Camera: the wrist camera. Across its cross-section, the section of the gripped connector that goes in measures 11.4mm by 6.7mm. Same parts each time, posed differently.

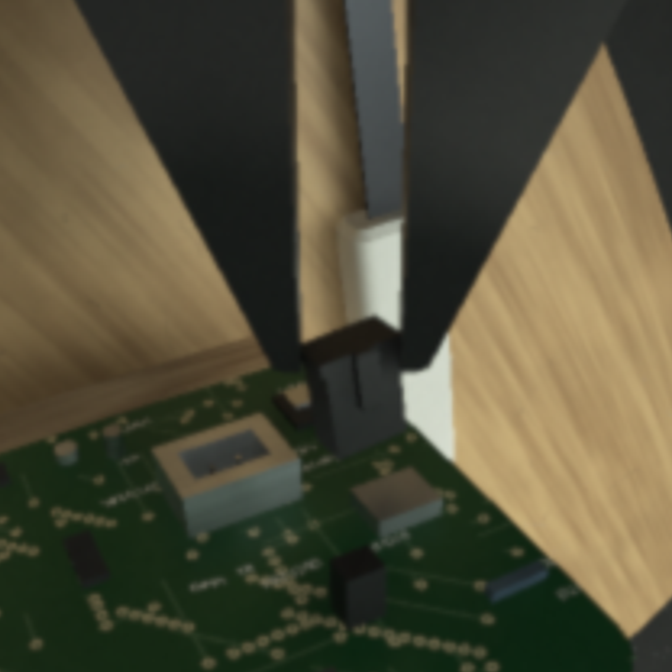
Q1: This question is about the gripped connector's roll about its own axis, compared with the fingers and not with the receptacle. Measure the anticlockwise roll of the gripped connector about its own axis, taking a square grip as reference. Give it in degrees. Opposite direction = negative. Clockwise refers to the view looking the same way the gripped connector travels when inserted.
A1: +30
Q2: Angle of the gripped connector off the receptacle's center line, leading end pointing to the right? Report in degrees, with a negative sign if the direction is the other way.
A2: +6
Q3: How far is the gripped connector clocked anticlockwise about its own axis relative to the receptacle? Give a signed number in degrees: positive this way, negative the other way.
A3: +2
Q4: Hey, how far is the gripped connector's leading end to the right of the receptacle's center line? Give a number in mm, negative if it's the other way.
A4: +20.2
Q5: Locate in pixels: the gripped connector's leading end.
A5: [361, 435]
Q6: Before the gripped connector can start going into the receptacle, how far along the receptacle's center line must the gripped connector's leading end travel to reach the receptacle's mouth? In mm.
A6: 2.6 mm

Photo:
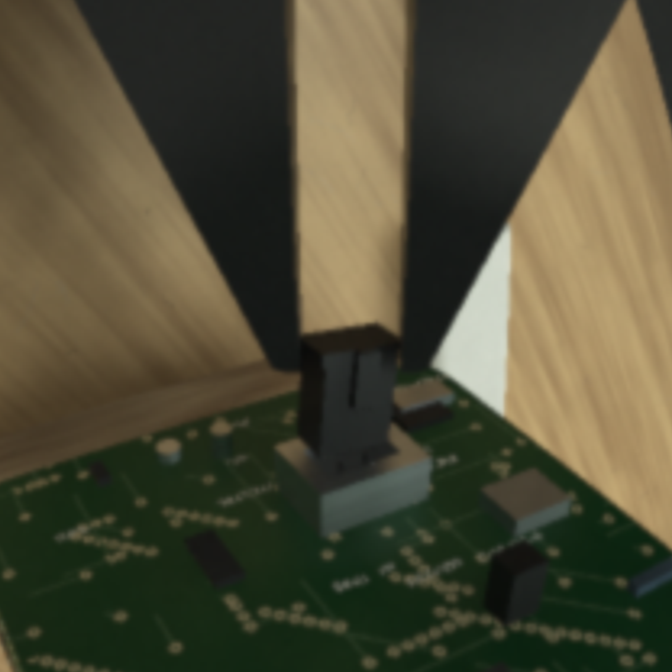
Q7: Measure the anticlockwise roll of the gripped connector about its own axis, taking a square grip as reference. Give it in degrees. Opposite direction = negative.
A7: +31
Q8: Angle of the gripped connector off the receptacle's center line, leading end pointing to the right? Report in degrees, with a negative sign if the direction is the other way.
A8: -3
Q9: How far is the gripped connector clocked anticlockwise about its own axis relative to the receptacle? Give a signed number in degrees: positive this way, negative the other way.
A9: 0
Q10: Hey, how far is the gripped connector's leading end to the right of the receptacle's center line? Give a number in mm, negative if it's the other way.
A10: -1.5
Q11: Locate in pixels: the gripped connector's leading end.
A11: [342, 441]
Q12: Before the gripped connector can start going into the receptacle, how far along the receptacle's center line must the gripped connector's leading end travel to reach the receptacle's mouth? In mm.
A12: 1.0 mm

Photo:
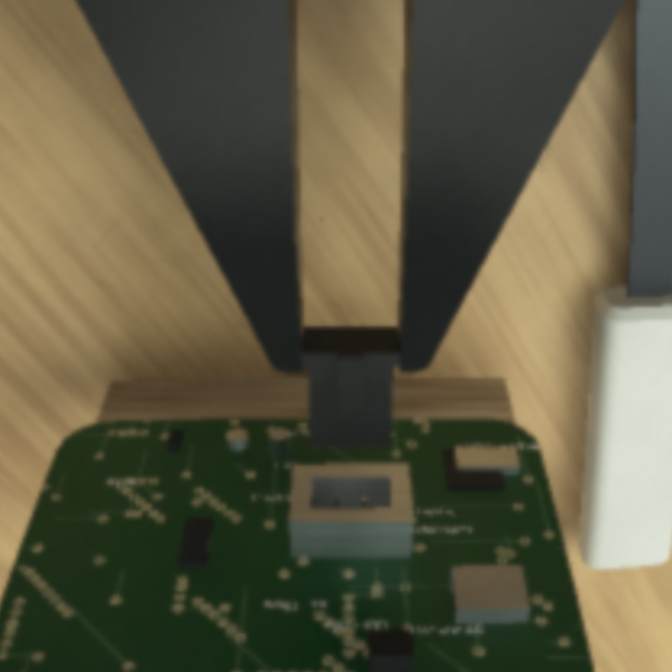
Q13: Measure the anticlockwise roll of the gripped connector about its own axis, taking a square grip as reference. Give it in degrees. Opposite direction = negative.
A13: 0
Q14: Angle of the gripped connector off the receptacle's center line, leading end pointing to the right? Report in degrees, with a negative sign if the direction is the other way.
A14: 0
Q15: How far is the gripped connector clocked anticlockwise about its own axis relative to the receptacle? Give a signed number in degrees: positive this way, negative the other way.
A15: 0
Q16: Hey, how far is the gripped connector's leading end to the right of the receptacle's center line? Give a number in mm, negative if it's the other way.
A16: 0.0
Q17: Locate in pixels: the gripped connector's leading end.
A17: [350, 435]
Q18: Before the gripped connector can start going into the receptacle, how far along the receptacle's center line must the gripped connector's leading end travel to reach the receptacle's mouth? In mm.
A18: 10.8 mm

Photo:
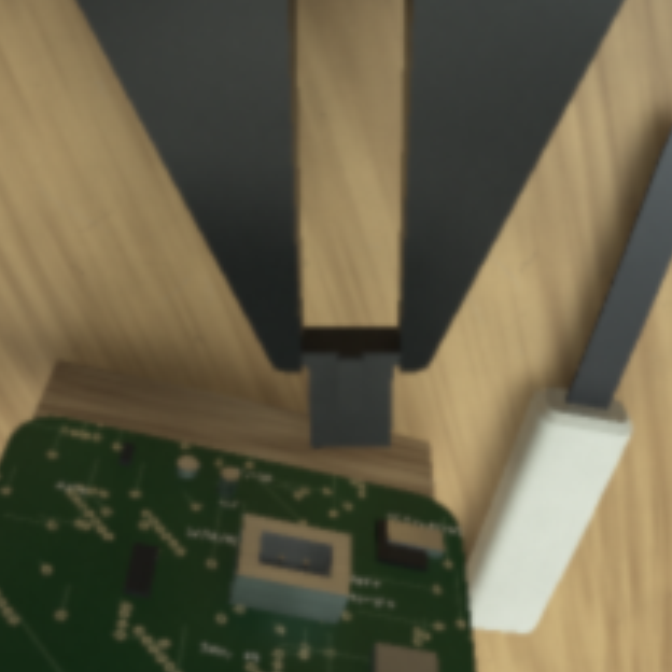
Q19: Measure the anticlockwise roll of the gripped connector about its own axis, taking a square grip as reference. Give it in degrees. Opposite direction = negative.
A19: 0
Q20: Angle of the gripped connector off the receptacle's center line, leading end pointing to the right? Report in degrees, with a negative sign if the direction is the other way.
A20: +17
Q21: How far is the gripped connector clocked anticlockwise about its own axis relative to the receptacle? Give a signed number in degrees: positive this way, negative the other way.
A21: 0
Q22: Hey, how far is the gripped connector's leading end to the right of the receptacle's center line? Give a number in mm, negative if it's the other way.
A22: +1.5
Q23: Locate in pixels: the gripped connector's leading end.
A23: [350, 435]
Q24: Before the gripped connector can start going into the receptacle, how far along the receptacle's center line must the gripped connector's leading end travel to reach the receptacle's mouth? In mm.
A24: 25.7 mm

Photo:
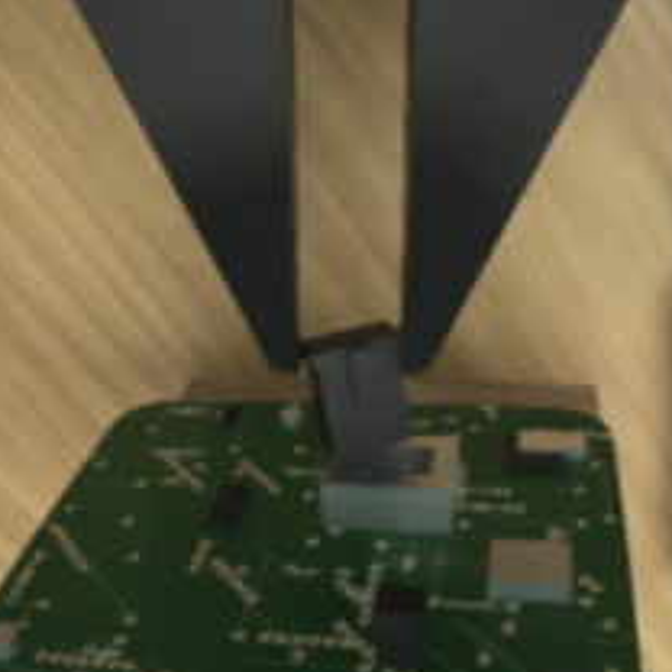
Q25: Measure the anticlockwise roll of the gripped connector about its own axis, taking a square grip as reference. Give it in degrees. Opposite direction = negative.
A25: +18
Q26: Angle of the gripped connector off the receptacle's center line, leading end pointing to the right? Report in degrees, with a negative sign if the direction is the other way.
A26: +4
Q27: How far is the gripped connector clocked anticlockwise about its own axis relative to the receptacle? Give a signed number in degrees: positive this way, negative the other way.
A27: +28
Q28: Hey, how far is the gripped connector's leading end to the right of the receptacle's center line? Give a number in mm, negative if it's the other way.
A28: -3.4
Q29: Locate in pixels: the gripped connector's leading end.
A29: [366, 443]
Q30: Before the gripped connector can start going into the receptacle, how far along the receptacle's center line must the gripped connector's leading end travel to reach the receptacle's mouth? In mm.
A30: 1.8 mm
